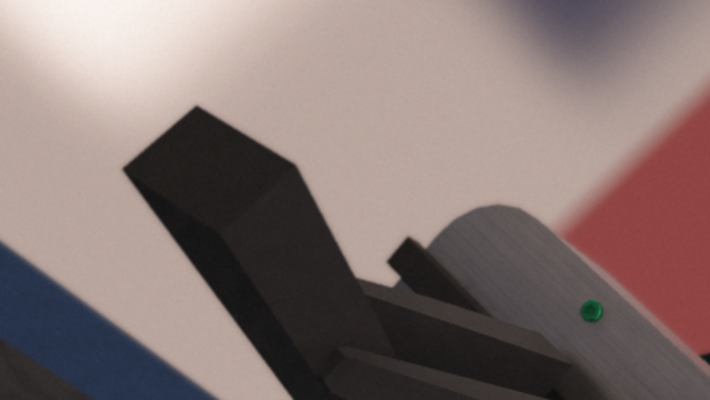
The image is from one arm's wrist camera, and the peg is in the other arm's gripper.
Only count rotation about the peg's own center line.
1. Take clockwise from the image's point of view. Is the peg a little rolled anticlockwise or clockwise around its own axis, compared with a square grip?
anticlockwise
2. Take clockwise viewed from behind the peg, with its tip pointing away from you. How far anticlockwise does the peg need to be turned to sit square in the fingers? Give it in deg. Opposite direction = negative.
13
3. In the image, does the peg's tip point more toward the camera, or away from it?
toward
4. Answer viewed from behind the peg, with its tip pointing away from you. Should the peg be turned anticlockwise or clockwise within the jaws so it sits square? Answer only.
anticlockwise
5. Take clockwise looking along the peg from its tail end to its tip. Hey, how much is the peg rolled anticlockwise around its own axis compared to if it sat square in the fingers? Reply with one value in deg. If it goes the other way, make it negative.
-13
